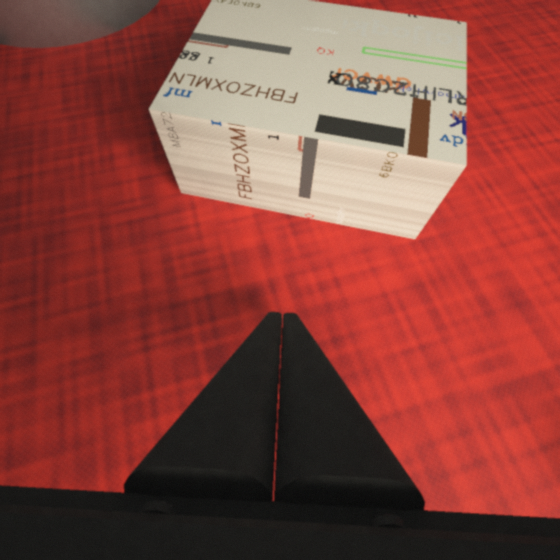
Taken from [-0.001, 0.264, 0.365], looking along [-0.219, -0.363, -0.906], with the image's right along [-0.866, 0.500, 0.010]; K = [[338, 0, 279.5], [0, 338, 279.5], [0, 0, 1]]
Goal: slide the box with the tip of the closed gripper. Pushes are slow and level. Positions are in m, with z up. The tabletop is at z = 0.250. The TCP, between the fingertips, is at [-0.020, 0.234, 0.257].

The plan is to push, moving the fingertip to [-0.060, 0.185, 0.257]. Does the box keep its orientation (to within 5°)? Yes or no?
Yes

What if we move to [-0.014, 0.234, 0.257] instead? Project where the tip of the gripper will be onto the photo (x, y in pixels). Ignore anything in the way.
[265, 329]

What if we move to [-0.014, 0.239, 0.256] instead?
[275, 342]
